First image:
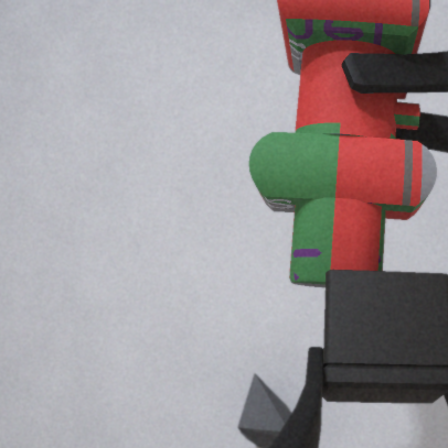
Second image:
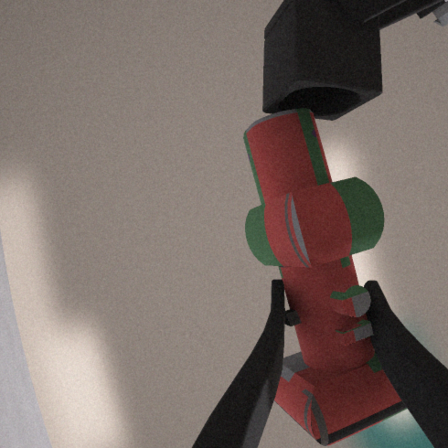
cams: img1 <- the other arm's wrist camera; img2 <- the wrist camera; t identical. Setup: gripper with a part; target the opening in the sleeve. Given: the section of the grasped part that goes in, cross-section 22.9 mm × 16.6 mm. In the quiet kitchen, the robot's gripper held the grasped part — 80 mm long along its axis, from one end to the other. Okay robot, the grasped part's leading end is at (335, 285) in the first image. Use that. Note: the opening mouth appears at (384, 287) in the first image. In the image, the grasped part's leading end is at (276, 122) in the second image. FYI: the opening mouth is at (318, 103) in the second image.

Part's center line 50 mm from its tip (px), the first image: (347, 99)
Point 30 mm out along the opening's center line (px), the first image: (382, 179)
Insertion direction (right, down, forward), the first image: [-0.02, 0.95, -0.31]
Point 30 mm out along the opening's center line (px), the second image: (317, 225)
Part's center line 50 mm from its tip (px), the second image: (325, 307)
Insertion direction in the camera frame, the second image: [0.02, -1.00, -0.05]
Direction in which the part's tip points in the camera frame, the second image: [-0.26, -0.96, -0.09]
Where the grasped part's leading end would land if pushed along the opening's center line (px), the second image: (276, 112)
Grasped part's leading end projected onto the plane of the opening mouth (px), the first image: (334, 296)
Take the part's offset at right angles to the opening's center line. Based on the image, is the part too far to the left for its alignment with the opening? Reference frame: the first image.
Yes
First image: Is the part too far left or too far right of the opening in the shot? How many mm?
Left, 11.8 mm
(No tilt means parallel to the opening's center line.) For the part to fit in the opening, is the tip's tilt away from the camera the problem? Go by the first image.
Yes
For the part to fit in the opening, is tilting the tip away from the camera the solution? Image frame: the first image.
No
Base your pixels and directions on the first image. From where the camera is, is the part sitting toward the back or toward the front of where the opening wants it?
back
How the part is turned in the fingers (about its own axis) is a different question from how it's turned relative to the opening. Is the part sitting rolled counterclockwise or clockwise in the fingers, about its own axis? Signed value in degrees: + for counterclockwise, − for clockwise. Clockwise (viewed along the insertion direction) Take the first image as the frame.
-18
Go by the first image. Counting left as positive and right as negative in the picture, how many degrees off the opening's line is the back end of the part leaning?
-3°
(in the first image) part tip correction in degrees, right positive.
3
